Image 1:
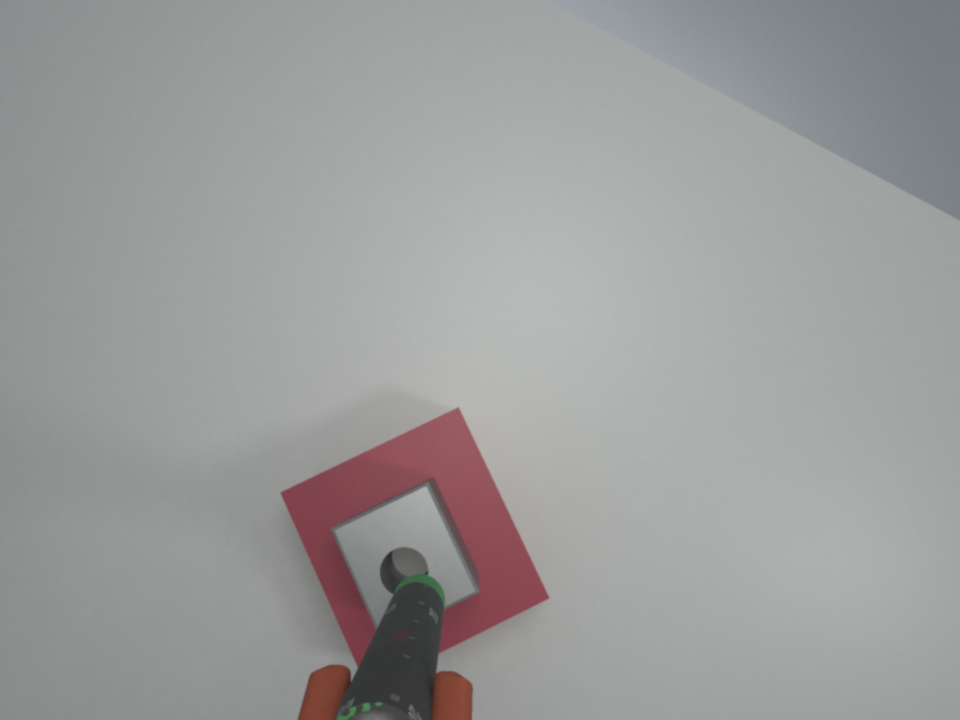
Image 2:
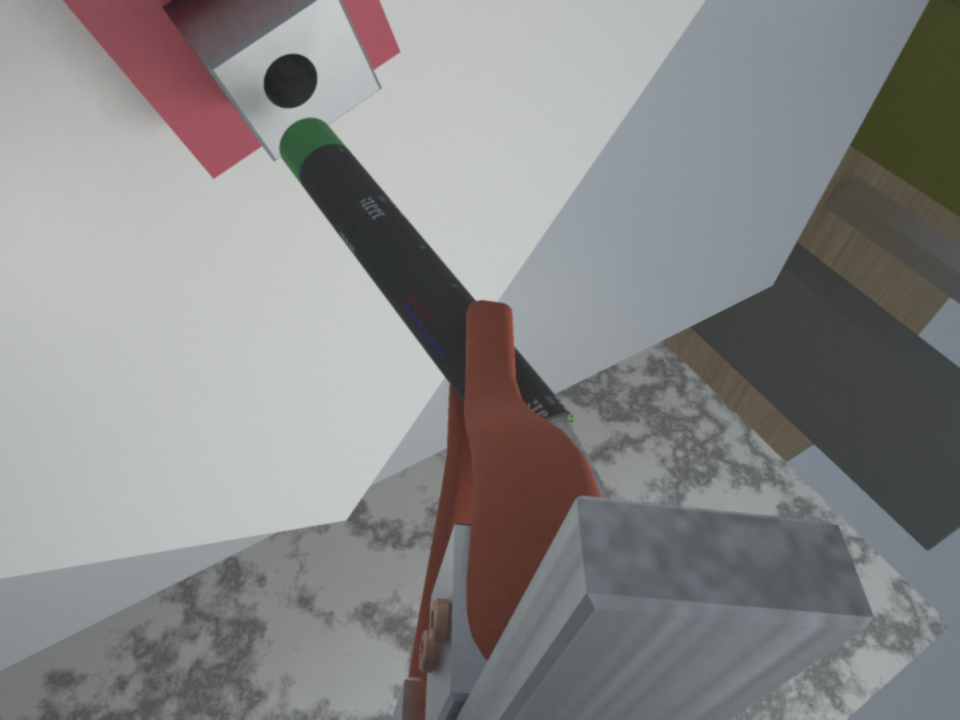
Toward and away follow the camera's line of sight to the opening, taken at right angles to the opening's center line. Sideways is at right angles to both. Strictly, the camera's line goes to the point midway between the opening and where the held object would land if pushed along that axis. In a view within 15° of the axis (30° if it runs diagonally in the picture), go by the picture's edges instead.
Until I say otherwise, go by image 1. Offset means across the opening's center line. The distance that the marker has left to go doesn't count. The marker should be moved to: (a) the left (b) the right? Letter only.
a
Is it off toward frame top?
No
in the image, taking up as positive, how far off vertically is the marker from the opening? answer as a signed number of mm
-4 mm
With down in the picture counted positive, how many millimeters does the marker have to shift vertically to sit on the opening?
-4 mm
